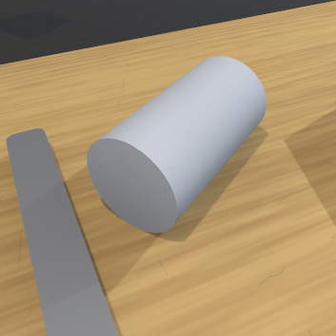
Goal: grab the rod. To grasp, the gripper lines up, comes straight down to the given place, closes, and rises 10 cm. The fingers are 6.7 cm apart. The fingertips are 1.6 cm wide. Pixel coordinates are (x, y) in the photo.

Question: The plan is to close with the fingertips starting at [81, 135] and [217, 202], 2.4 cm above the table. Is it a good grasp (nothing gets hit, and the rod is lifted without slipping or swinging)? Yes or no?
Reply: Yes
